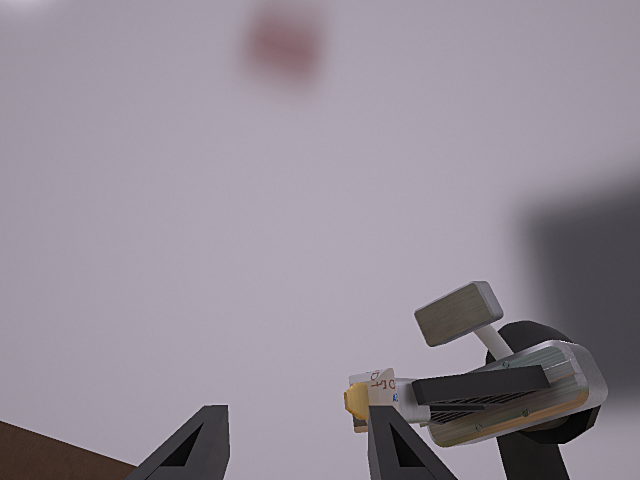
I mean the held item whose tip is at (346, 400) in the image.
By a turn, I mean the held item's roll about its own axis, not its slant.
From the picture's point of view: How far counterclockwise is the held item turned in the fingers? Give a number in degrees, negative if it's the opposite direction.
-11

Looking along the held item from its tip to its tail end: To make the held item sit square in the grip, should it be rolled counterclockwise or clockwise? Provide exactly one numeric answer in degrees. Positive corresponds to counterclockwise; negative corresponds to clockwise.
11

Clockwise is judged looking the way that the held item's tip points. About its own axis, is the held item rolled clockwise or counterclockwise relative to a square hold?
counterclockwise

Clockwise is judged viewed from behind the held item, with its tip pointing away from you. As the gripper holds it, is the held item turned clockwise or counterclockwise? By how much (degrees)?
counterclockwise, 11 degrees
